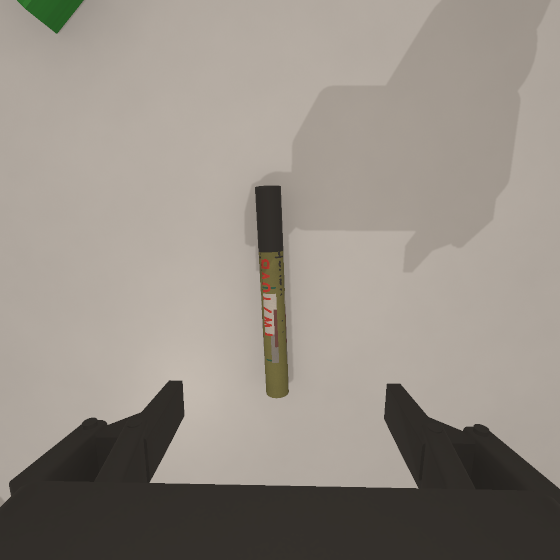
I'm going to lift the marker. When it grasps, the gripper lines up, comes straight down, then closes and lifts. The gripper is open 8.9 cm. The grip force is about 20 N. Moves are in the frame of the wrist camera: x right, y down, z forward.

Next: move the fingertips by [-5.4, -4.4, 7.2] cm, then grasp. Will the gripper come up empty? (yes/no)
yes

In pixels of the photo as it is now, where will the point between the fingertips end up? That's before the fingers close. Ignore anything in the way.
[201, 293]

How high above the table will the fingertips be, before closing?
0.8 cm

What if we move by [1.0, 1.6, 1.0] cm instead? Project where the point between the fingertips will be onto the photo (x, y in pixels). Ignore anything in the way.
[304, 426]

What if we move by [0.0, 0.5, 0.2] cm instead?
[283, 409]

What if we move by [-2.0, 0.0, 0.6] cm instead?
[239, 395]

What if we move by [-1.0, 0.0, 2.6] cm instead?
[264, 381]
